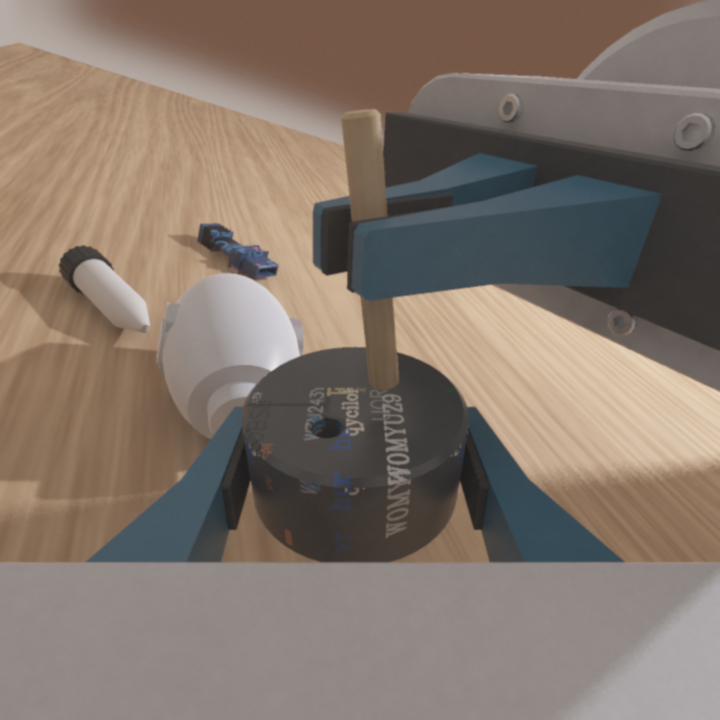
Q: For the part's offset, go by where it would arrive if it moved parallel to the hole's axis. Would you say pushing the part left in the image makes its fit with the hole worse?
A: No
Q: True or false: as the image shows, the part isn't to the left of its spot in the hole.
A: True
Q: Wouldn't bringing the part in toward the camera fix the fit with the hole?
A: Yes
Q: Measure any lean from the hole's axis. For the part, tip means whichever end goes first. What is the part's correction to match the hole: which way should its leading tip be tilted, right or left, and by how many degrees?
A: Left, 6.0 degrees
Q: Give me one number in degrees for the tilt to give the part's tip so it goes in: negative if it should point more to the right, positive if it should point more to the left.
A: +6.0°
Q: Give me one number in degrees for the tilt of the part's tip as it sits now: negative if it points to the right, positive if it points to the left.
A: -6.0°
